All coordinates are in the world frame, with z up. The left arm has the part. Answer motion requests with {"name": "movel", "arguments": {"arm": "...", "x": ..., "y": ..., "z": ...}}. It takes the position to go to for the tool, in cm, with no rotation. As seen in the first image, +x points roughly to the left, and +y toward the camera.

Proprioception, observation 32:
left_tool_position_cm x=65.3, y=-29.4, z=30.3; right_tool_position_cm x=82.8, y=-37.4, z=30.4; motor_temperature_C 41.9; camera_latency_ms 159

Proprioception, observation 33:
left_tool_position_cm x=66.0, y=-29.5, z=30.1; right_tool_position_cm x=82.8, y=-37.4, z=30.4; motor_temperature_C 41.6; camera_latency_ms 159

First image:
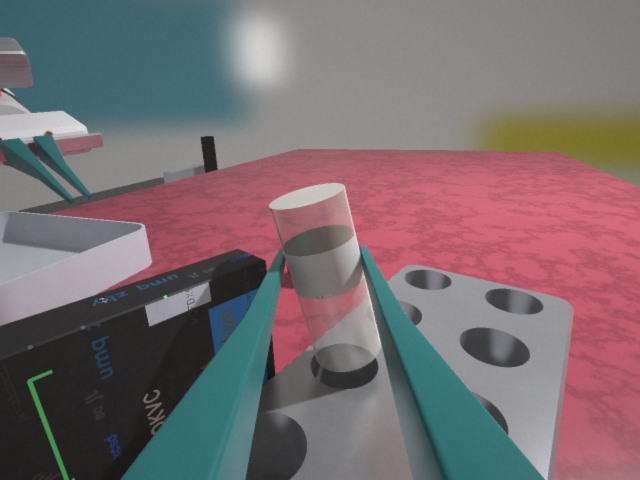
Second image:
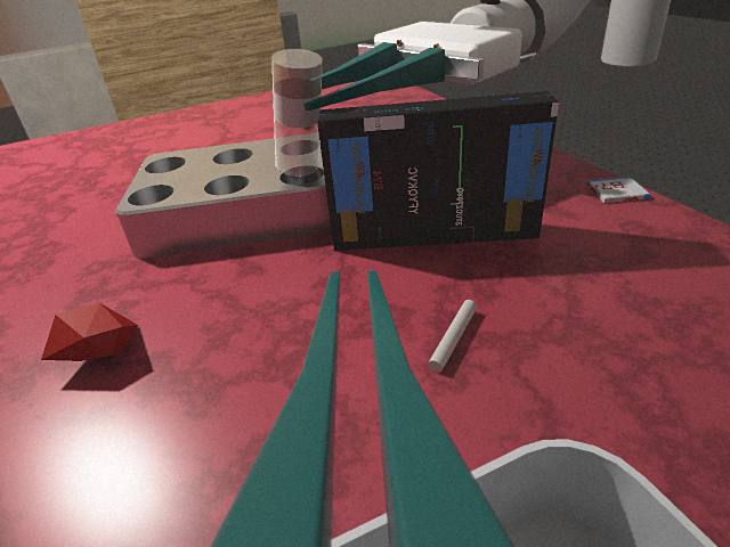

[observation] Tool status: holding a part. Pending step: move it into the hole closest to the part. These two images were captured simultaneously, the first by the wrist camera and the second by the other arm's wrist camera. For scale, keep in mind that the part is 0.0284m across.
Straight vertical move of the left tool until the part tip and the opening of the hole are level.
{"name": "movel", "arguments": {"arm": "left", "x": 66.0, "y": -29.5, "z": 29.4}}
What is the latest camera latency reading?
159 ms
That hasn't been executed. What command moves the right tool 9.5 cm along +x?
{"name": "movel", "arguments": {"arm": "right", "x": 92.3, "y": -37.4, "z": 30.4}}
